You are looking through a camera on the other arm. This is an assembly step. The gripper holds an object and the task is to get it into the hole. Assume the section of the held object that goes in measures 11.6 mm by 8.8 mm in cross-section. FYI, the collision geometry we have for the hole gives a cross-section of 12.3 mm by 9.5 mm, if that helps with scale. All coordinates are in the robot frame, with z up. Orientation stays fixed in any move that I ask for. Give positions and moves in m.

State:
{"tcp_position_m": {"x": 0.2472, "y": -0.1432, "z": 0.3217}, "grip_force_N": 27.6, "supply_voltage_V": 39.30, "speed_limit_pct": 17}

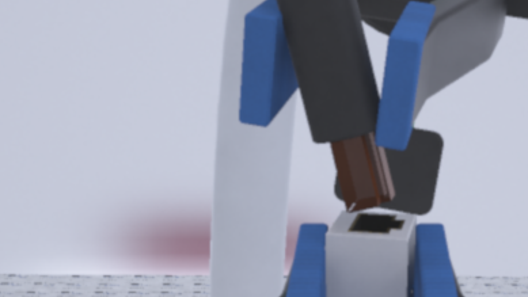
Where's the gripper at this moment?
{"x": 0.2472, "y": -0.1432, "z": 0.3217}

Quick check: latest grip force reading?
27.6 N

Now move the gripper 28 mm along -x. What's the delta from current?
{"x": -0.0280, "y": 0.0000, "z": 0.0000}
